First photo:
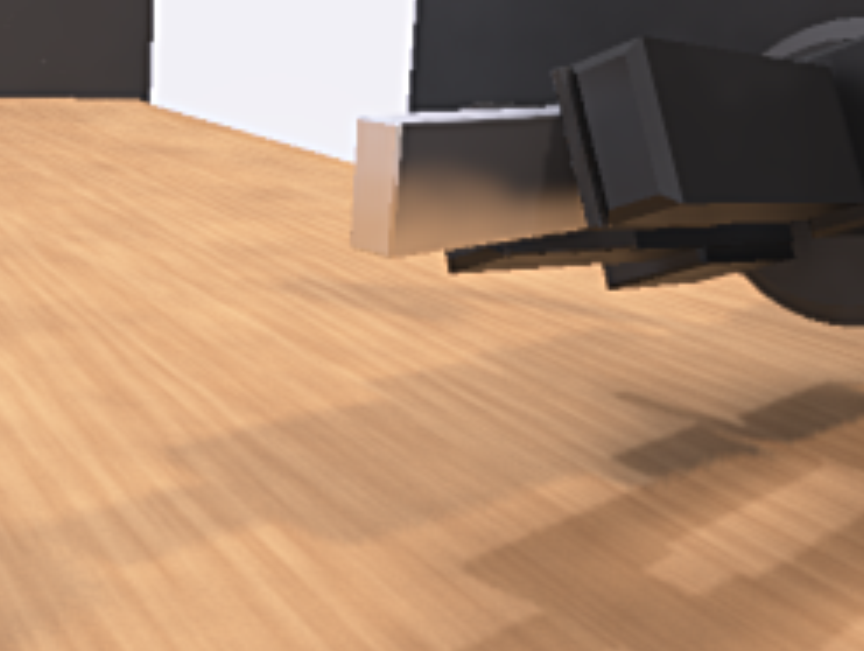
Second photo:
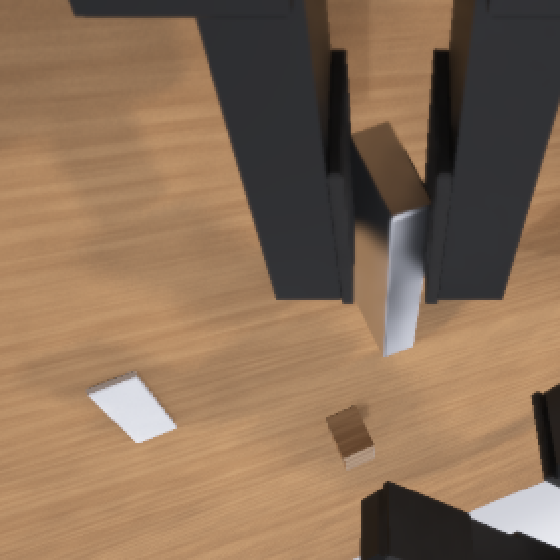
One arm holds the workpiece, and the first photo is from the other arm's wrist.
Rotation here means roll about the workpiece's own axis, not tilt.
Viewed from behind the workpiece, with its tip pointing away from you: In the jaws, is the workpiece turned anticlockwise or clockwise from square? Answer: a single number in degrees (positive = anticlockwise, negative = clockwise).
24
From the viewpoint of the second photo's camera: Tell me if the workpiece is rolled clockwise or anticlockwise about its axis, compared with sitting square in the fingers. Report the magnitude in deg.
anticlockwise, 24 degrees
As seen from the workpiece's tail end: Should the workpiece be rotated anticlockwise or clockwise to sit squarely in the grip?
clockwise
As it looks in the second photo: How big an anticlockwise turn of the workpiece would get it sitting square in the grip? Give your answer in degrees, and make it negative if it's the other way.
-24
